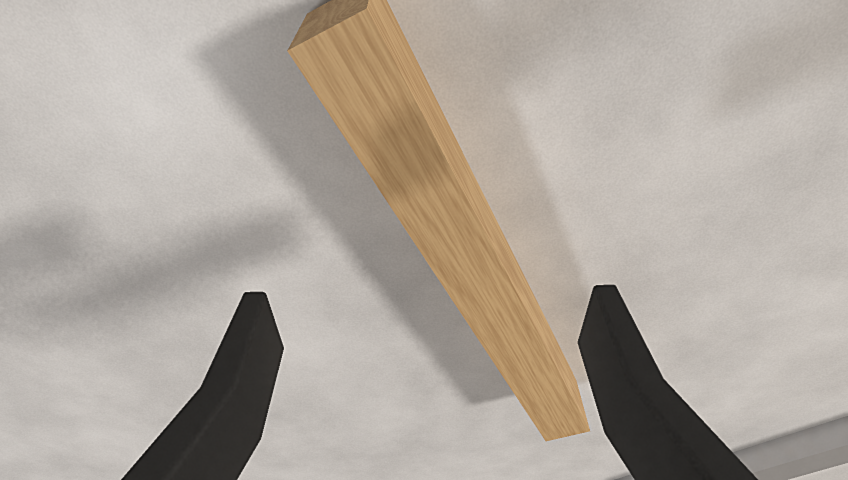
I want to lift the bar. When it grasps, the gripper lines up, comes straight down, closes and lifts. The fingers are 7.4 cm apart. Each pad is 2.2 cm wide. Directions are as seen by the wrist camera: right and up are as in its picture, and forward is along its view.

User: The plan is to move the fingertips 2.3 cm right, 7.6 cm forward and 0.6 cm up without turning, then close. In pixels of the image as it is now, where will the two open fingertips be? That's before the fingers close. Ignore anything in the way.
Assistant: (392, 274) and (582, 270)

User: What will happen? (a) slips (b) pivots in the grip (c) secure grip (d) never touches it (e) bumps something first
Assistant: c

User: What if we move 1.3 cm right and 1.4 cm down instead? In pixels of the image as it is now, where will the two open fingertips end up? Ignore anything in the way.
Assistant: (330, 380) and (640, 375)

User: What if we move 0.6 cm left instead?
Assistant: (252, 322) and (561, 316)

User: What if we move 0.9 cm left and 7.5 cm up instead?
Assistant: (238, 9) and (547, 2)

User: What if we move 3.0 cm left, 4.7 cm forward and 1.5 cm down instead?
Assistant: (227, 344) and (449, 340)

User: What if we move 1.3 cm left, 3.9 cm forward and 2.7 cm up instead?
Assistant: (272, 216) and (505, 211)

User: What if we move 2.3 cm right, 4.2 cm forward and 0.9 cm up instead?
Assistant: (386, 273) and (616, 269)

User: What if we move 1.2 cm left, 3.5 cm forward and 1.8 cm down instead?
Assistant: (271, 361) and (510, 356)
